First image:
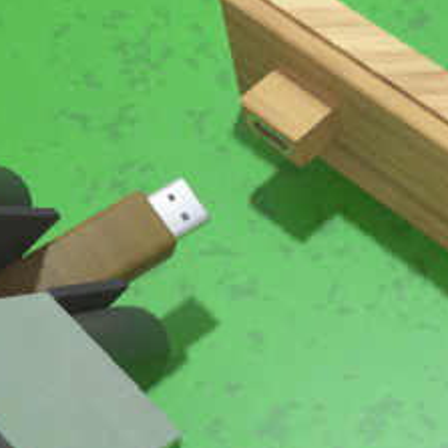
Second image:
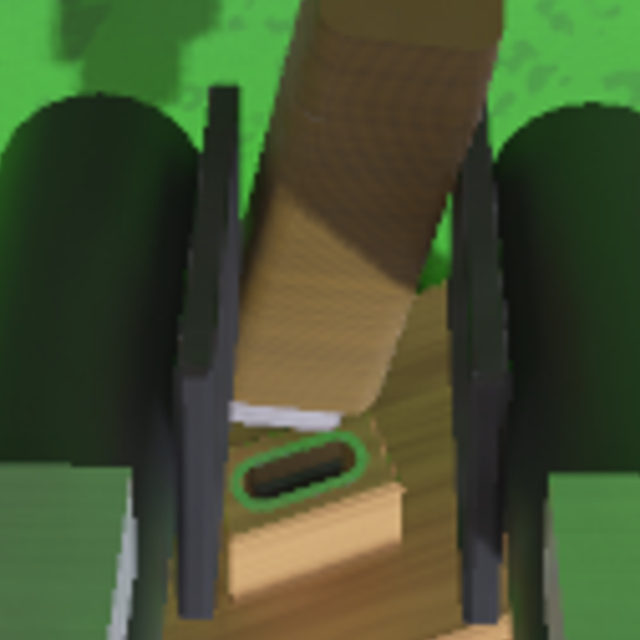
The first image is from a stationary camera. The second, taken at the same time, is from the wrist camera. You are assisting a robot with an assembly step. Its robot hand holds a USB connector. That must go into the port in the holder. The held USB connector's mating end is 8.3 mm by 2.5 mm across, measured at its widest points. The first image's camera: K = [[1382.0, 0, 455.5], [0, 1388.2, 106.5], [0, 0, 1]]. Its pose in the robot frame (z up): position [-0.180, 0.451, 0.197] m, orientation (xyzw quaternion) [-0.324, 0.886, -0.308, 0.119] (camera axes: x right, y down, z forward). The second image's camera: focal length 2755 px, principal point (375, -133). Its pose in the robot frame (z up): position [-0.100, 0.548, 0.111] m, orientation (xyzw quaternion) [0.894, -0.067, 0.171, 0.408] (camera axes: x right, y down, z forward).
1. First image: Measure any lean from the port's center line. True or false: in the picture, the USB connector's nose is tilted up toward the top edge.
False
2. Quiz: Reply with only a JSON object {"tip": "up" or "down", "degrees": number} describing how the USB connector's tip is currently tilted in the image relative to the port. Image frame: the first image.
{"tip": "down", "degrees": 9}
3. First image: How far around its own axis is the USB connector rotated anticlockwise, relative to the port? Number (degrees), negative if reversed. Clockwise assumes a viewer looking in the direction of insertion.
-22
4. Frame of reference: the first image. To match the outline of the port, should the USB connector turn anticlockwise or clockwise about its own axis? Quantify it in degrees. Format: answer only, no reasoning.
22° anticlockwise
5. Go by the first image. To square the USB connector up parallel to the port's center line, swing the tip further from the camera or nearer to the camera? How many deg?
0°
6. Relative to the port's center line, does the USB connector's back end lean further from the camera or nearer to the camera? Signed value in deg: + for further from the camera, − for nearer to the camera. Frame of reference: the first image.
0
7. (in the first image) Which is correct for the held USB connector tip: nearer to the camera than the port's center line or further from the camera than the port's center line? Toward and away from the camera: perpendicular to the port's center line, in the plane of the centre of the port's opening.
nearer
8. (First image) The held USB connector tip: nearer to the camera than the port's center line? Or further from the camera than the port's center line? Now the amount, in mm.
5.8 mm nearer
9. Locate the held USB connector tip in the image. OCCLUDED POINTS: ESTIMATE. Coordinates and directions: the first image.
(195, 198)
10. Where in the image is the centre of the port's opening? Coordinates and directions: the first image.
(269, 134)
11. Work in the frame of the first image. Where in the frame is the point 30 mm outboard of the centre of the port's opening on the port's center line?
(130, 254)
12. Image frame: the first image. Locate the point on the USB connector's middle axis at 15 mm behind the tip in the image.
(111, 249)
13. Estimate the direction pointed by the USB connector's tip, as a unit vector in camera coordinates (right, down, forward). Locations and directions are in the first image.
[0.74, -0.47, 0.47]
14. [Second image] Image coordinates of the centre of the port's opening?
(299, 470)
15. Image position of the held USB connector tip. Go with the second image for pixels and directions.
(279, 410)
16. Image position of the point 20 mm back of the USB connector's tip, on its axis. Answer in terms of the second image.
(328, 255)
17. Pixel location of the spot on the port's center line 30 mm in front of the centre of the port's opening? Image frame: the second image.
(298, 242)
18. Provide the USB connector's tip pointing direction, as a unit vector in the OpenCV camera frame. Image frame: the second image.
[-0.18, 0.62, 0.76]
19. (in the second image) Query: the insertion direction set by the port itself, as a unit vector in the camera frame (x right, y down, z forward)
[-0.02, 0.66, 0.75]
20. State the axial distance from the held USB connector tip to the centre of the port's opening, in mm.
18.3
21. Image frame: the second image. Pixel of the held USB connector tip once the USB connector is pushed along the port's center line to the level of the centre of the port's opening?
(280, 541)
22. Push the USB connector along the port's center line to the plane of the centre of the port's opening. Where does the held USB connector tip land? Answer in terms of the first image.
(279, 126)
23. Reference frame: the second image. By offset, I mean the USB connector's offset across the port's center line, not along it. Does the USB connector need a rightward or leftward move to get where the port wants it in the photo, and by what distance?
Rightward, 1.4 mm
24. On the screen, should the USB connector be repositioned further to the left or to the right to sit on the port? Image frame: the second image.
It should be repositioned further to the right.
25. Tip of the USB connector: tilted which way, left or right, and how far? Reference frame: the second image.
9° to the left
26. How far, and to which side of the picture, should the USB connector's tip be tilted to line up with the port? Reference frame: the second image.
9° to the right
